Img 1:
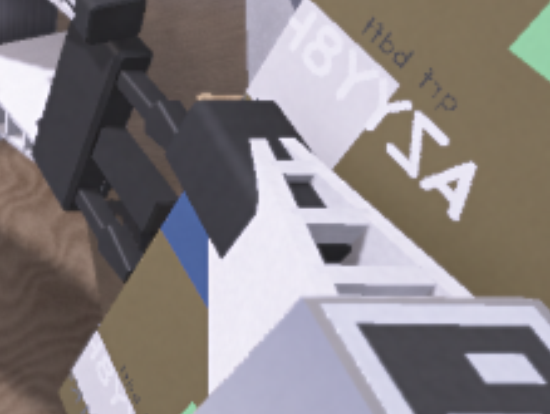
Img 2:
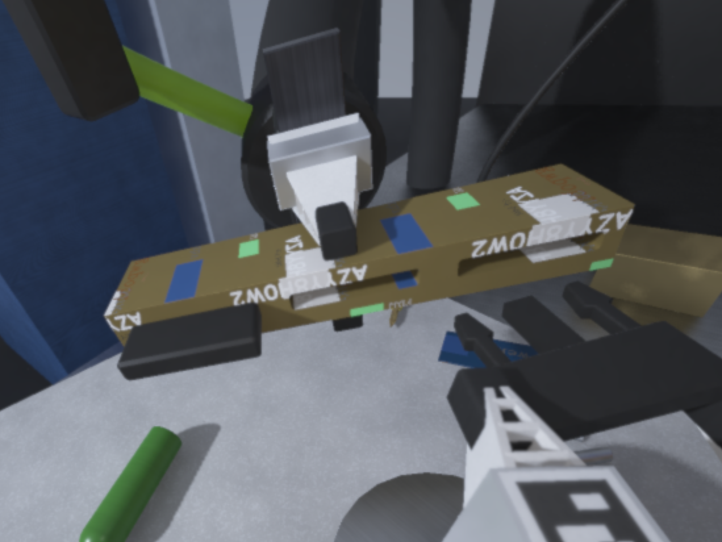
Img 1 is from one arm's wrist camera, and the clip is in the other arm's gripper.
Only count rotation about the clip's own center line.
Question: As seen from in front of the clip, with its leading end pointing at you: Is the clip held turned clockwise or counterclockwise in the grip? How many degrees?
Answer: clockwise, 13°
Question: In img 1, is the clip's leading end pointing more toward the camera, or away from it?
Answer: toward
